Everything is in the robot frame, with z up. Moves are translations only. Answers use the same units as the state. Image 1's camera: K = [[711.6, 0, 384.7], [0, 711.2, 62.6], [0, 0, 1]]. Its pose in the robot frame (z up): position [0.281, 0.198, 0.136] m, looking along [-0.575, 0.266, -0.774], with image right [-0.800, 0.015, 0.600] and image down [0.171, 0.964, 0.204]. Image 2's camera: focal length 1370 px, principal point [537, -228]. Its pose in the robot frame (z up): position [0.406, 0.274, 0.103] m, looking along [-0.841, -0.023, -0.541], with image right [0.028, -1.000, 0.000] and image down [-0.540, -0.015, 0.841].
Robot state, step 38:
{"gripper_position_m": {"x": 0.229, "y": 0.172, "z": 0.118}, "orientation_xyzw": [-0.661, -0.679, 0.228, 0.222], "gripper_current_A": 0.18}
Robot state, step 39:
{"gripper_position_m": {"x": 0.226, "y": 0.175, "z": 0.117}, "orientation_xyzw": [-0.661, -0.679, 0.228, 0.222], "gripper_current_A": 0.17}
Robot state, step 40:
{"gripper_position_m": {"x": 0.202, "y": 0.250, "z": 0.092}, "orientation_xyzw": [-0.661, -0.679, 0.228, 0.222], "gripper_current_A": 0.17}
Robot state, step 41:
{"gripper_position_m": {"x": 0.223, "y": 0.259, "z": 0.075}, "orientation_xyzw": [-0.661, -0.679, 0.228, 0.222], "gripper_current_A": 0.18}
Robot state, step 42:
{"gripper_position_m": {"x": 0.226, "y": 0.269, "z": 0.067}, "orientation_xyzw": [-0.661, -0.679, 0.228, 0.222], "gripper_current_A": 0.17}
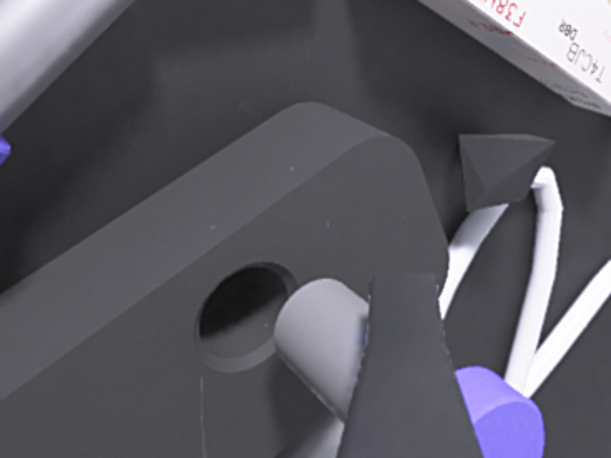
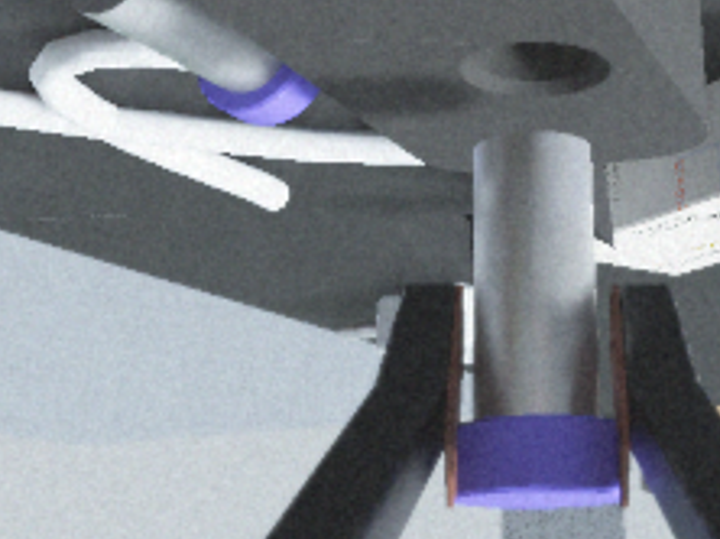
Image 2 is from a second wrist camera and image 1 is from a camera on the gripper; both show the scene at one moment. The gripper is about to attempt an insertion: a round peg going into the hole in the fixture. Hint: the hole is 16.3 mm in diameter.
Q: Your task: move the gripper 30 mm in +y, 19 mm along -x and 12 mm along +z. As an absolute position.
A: {"x": 0.207, "y": 0.299, "z": 0.079}

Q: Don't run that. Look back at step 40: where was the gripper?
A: {"x": 0.202, "y": 0.250, "z": 0.092}
